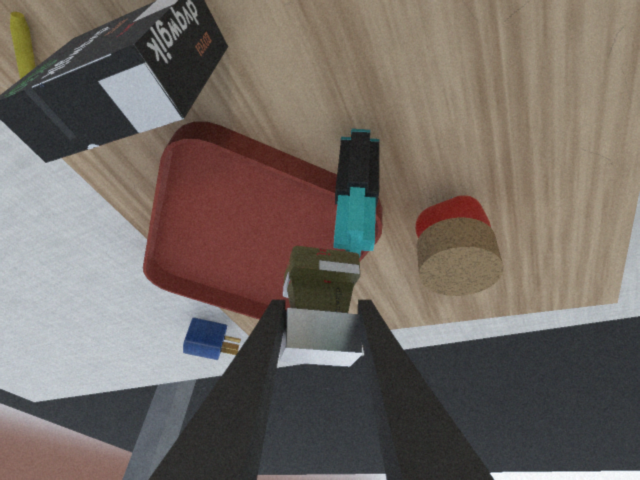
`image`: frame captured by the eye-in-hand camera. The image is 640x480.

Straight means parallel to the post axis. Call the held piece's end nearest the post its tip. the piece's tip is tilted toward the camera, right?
yes
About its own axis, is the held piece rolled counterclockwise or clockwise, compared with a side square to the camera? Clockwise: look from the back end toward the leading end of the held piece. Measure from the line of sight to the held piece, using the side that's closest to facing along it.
Clockwise
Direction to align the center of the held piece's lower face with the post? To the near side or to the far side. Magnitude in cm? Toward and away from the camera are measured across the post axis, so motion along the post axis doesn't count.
Near side, 0.79 cm
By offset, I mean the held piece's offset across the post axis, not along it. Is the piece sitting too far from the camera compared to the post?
Yes
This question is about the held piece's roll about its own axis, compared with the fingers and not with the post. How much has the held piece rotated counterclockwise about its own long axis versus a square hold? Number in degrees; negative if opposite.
-13
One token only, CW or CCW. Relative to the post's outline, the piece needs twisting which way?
CCW
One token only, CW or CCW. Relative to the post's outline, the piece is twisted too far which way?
CW
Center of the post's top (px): [353, 247]
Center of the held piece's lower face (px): [320, 265]
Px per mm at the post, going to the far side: 1.4
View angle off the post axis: 49°
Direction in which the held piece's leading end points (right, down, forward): [0.00, -0.83, 0.55]
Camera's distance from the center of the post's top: 18.8 cm
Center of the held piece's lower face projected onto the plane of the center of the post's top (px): [321, 255]
